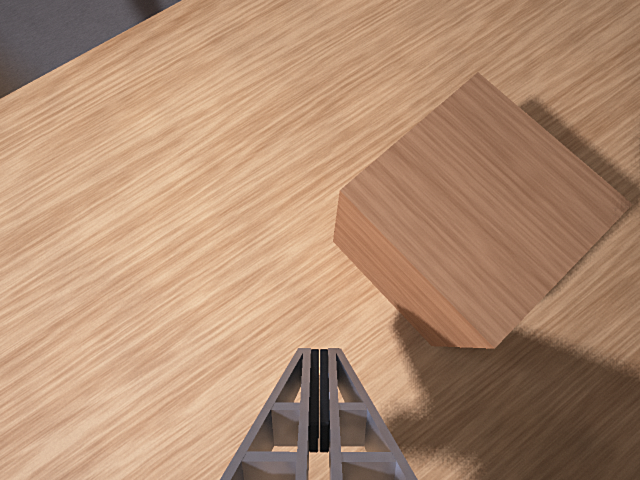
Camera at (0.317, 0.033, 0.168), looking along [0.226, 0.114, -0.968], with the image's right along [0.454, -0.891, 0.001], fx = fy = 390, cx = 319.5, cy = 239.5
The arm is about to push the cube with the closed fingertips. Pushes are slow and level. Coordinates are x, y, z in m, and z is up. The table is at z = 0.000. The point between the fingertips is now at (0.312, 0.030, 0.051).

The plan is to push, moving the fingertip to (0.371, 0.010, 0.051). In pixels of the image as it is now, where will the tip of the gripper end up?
(461, 218)

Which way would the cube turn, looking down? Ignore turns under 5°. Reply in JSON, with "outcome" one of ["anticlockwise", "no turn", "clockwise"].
{"outcome": "no turn"}

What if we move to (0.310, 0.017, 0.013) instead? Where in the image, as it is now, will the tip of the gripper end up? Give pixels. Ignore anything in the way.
(348, 376)

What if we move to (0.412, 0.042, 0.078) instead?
(444, 14)

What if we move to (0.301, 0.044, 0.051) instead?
(259, 376)

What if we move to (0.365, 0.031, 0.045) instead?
(389, 211)
